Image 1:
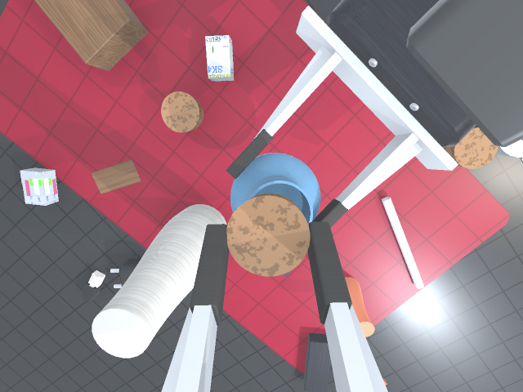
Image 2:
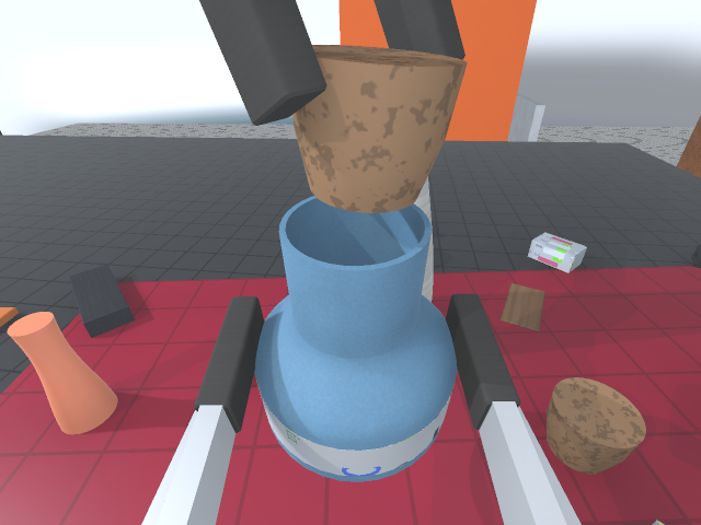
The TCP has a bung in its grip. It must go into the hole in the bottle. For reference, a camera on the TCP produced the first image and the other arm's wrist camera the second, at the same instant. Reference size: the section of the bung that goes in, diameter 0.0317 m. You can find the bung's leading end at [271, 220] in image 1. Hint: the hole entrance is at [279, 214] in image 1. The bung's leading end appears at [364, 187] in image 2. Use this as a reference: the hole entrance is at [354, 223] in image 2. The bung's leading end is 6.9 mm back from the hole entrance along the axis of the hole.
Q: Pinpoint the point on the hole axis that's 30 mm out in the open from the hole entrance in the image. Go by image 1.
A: [283, 231]

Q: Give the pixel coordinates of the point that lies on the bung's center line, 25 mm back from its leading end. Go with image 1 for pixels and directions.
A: [267, 235]

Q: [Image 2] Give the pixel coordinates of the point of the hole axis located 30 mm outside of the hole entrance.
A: [354, 83]

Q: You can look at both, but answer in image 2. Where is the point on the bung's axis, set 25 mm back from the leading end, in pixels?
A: [375, 66]

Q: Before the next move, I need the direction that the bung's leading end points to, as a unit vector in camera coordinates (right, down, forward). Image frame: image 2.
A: [-0.06, 0.81, 0.58]

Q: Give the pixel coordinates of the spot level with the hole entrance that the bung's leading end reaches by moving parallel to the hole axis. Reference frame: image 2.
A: [363, 213]

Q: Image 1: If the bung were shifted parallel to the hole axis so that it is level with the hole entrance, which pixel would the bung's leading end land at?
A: [270, 216]

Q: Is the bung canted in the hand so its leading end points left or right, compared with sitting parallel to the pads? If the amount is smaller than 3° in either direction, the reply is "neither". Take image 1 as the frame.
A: right

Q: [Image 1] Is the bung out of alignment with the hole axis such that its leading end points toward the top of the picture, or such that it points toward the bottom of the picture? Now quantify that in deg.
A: down, 1°

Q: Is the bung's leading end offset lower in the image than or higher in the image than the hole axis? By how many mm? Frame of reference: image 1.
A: lower, 1.6 mm

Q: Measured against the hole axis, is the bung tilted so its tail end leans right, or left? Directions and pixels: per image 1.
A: left

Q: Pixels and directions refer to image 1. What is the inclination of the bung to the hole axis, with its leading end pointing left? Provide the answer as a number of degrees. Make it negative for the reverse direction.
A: -5

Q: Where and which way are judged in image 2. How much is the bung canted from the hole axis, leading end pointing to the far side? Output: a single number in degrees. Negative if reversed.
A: -3

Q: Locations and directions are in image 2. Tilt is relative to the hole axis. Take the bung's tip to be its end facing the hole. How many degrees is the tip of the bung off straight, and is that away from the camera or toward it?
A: 3°, toward the camera
